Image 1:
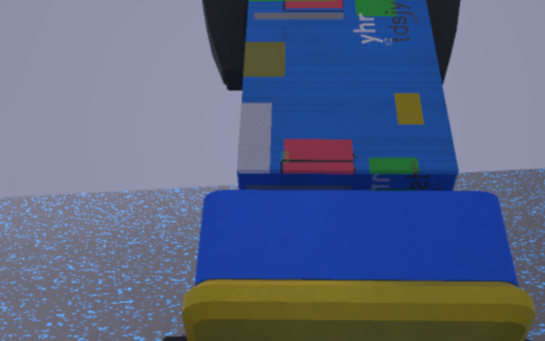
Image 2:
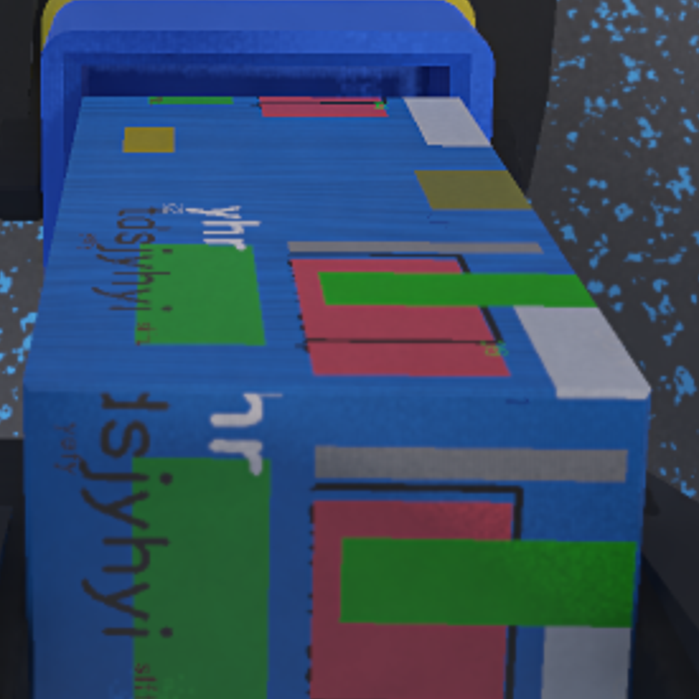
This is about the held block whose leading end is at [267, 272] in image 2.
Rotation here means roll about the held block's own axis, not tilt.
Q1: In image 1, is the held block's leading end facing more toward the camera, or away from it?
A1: toward
